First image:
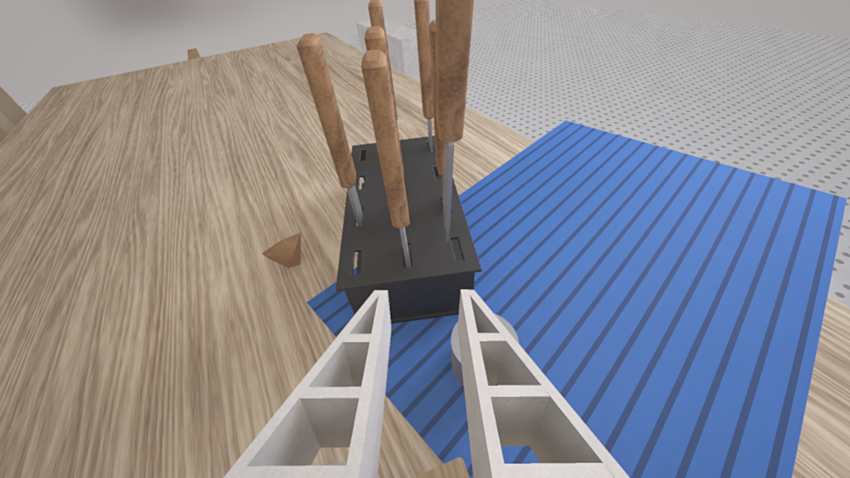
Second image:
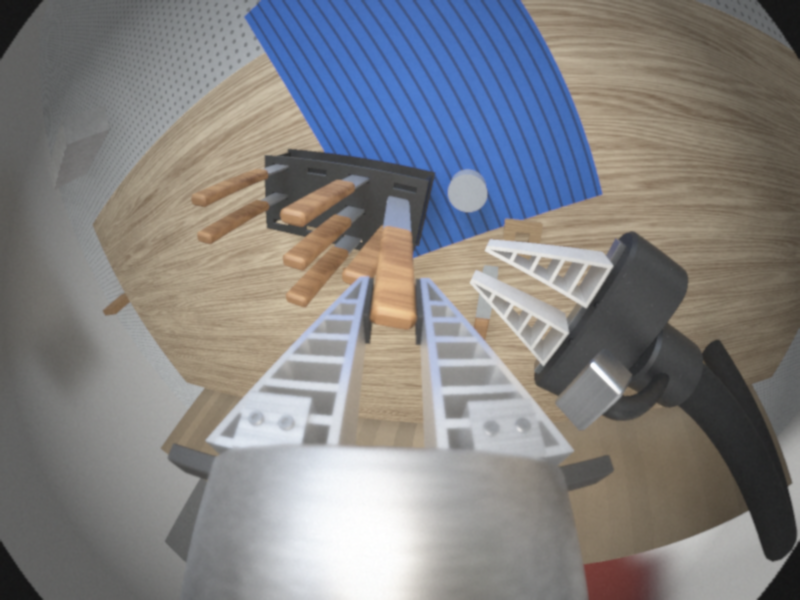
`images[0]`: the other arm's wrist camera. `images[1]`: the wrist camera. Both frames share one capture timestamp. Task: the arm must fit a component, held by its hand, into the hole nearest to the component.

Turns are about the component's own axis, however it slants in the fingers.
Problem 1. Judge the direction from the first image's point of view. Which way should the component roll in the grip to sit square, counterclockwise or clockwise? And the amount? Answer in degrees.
Counterclockwise, 12 deg
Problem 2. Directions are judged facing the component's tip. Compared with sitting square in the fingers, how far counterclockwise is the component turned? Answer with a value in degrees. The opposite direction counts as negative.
12
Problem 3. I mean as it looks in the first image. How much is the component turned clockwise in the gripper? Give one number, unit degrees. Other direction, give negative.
12
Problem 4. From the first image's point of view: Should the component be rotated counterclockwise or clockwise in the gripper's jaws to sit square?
Counterclockwise
